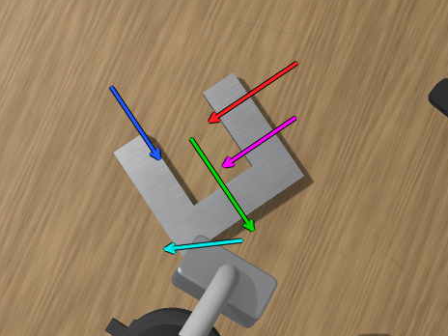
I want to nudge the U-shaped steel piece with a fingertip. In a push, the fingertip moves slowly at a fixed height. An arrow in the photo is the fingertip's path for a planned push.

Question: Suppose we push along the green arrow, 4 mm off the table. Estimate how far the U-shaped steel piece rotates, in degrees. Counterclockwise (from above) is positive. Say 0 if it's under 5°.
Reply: 0
